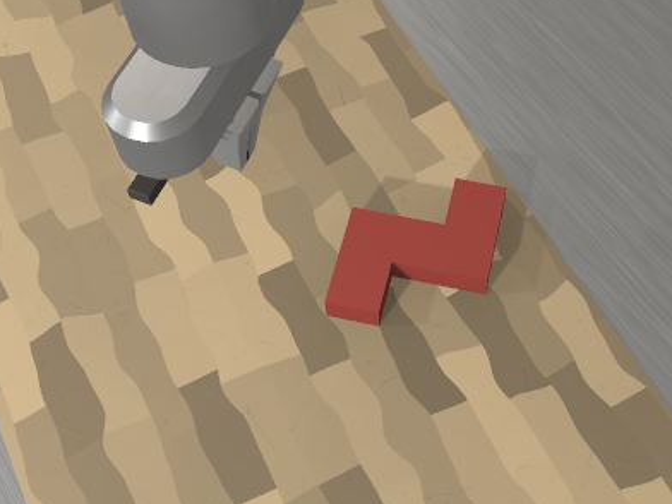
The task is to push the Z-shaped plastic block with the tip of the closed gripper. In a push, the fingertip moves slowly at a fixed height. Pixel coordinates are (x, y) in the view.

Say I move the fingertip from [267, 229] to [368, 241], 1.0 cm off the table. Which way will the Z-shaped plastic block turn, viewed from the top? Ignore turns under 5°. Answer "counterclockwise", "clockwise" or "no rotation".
no rotation
